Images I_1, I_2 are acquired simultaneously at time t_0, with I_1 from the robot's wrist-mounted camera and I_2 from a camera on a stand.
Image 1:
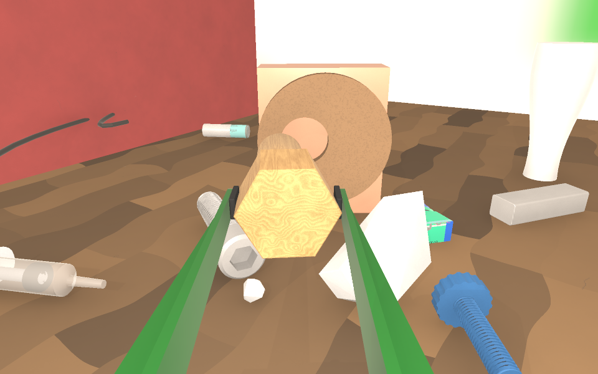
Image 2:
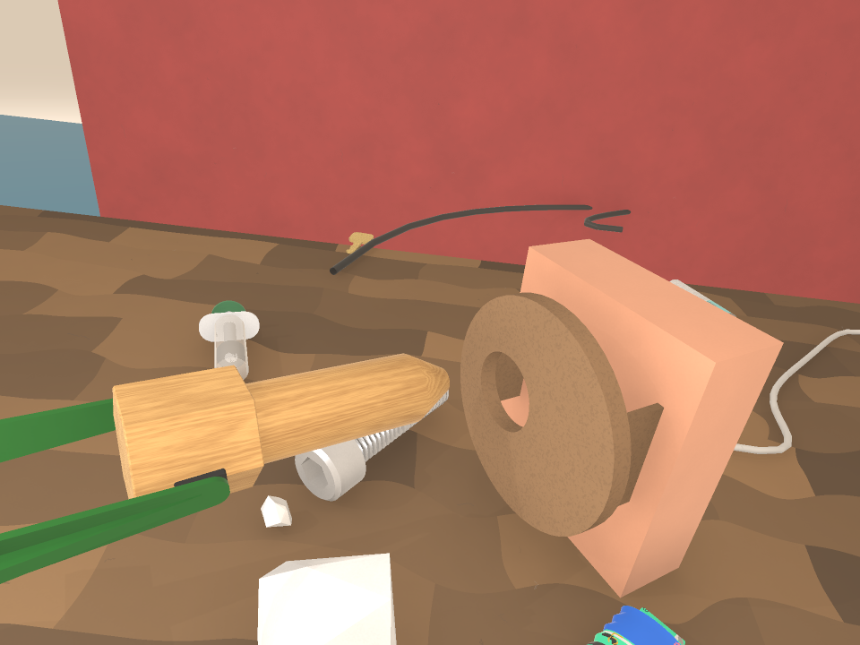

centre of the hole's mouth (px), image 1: (304, 141)
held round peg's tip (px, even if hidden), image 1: (279, 149)
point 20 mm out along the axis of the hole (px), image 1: (304, 148)
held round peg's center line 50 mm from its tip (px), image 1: (281, 168)
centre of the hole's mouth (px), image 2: (503, 391)
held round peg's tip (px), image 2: (442, 379)
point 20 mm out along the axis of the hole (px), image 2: (463, 402)
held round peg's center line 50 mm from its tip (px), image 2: (335, 404)
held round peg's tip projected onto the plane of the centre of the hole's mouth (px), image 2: (481, 370)
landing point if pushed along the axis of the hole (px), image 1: (280, 142)
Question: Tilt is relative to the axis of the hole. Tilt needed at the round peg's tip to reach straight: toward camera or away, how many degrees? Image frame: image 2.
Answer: Toward, 6.0°
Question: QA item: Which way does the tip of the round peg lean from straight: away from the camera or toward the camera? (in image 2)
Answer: The tip leans 6.0° away from the camera.
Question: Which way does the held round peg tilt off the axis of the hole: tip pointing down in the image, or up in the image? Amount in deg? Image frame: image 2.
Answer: down, 0.1°
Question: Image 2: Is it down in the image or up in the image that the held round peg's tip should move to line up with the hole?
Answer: down
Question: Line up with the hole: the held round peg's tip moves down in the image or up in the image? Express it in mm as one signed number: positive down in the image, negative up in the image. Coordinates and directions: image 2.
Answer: 11
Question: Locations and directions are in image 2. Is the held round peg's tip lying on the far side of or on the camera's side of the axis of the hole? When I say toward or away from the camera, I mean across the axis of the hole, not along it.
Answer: far side
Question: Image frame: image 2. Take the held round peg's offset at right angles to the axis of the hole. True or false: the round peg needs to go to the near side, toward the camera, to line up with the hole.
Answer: True
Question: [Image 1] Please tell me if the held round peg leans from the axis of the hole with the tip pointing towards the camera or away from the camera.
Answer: away
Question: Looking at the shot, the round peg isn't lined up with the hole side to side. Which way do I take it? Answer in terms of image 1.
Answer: Right
